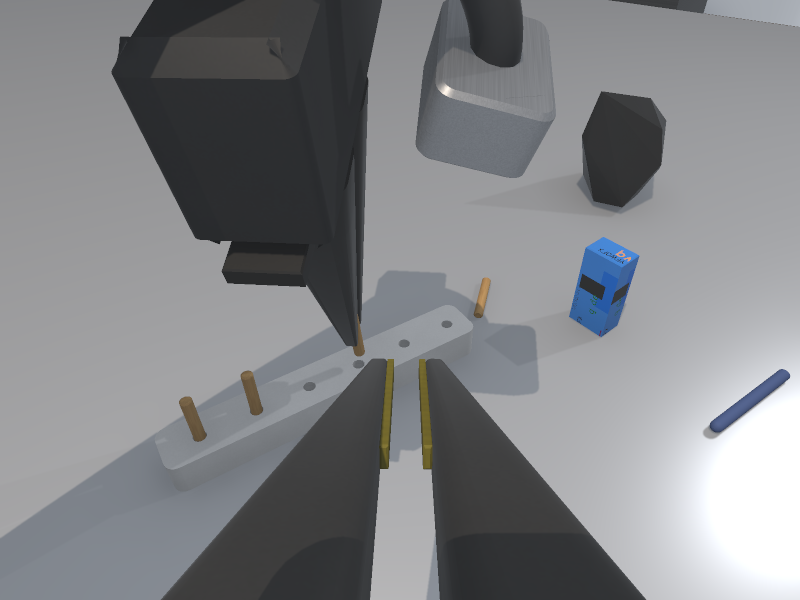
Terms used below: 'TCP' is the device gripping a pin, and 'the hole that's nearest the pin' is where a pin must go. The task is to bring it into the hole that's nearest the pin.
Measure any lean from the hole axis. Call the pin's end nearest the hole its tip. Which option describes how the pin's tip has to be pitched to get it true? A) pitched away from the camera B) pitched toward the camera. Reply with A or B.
B
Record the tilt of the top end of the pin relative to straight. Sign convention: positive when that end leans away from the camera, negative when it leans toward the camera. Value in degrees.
-14°
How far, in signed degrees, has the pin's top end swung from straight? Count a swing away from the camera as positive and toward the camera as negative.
-14°
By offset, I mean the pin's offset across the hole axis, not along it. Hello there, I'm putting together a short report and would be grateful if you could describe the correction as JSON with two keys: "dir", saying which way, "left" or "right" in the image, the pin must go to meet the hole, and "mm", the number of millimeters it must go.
{"dir": "left", "mm": 1}
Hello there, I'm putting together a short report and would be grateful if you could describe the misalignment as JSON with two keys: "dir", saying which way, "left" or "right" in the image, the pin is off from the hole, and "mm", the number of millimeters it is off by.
{"dir": "right", "mm": 1}
